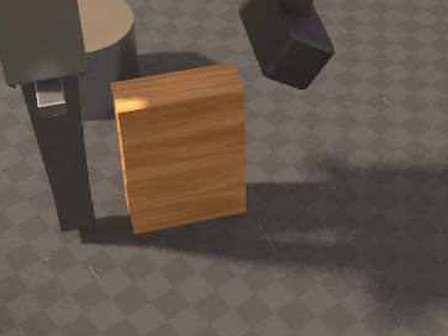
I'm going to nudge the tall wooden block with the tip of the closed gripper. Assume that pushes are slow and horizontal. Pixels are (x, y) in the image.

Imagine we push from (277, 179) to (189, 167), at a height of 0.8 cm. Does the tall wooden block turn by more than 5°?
Yes.
